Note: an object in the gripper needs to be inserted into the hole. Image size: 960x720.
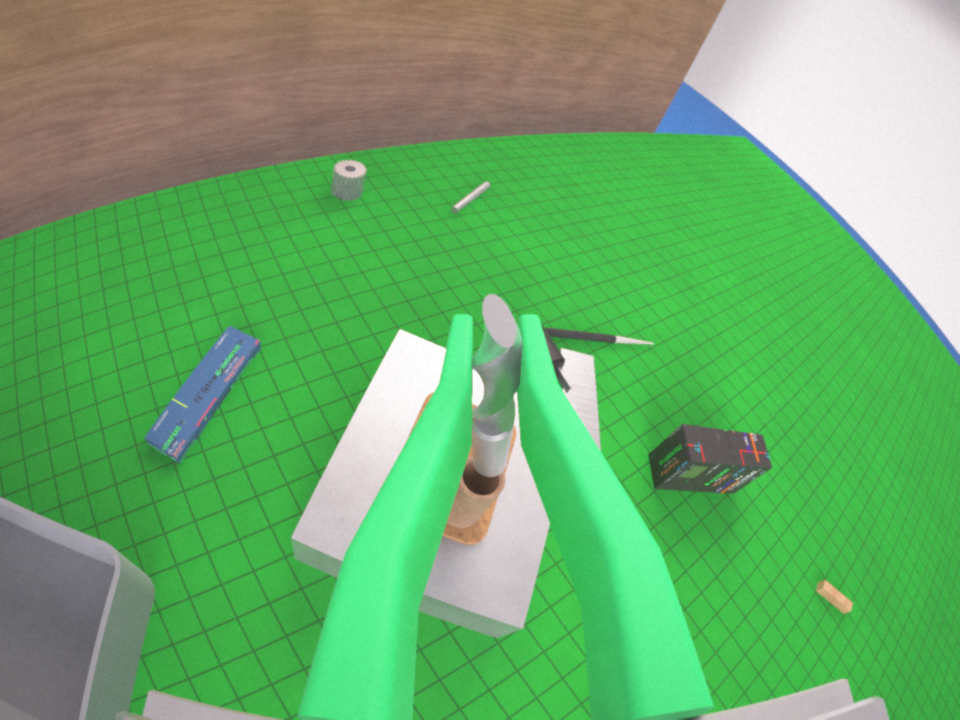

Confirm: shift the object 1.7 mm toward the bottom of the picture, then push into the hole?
Not yet. Tilt the object's back end 16 degrees to the right and 11 degrees toward the top of the picture, pivoting on its leading end. Then make that move, and guide it straight in.
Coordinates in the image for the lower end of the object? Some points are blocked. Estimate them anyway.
(489,461)
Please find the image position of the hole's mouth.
(481,476)
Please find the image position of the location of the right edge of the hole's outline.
(500,478)
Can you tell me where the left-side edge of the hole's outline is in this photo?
(463,474)
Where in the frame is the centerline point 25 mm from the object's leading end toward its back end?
(491,441)
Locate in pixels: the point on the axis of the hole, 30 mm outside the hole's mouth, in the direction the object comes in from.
(506,441)
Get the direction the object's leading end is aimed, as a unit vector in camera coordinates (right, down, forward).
[0.00, 0.45, 0.89]
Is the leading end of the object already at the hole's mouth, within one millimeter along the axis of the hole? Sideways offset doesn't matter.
no
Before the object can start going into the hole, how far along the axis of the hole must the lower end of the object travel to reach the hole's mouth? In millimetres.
10.7 mm
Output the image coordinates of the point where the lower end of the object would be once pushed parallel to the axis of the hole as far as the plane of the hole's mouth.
(481,472)
